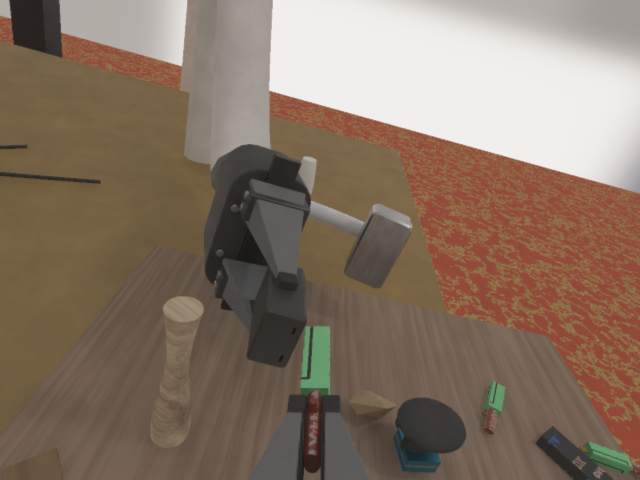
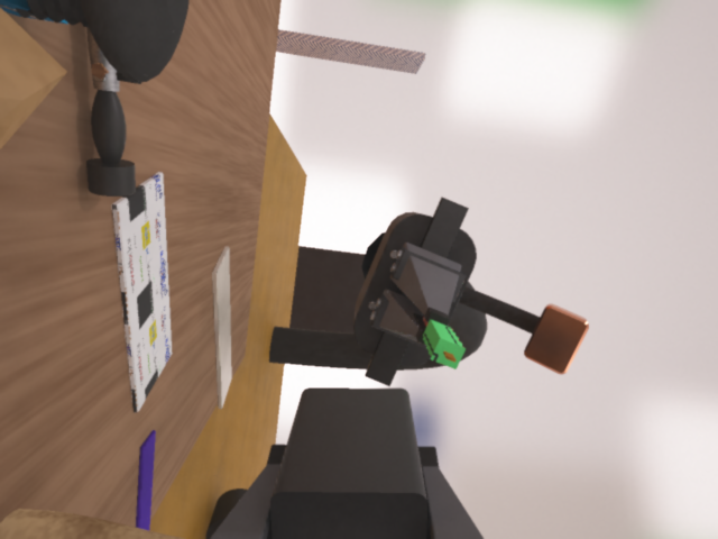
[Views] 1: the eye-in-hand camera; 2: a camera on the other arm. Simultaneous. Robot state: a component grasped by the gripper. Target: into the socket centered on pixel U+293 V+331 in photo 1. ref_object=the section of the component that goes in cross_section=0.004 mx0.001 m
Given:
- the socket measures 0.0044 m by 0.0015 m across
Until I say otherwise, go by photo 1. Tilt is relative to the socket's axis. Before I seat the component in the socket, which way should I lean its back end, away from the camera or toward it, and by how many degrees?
Away from the camera, by 2 degrees.

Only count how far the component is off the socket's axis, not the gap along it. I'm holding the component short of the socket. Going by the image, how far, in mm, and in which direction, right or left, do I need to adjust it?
10 mm, left

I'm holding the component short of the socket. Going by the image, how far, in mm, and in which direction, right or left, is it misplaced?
10 mm, right

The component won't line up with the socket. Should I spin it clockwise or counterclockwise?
Spin it 23° clockwise.

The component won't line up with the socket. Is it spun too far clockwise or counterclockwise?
It's spun 23° too far counterclockwise.

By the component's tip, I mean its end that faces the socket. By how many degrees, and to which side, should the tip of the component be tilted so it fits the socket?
5° to the left

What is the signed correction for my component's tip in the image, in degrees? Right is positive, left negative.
-5°

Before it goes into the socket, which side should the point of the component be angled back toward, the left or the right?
It should be angled back toward the left.

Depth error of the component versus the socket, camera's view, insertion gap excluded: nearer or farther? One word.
nearer

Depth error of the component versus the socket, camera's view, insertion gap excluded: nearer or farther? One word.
nearer

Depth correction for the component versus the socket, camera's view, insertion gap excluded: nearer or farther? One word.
farther
